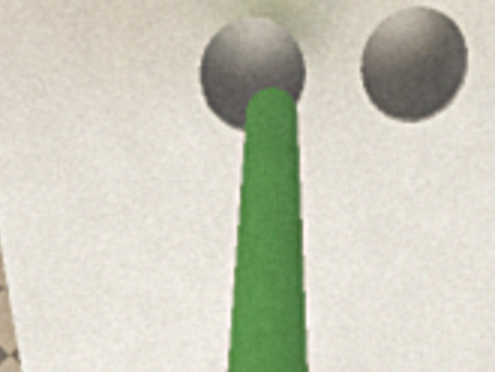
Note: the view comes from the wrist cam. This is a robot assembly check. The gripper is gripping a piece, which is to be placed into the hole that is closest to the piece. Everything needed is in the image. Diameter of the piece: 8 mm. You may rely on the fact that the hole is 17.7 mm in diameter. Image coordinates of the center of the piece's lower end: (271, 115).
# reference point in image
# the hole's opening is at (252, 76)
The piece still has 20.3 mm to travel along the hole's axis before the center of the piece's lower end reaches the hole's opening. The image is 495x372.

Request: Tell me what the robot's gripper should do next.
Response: It's lined up and straight, so guide it straight in.
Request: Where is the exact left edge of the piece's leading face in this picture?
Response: (245, 115)
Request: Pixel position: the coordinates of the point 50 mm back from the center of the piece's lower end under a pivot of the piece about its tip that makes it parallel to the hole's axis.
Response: (269, 222)
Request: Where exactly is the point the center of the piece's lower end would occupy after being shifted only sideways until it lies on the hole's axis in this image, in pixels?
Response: (250, 108)
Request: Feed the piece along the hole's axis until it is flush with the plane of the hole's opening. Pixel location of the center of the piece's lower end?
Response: (272, 82)
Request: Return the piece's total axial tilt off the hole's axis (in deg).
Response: 0°
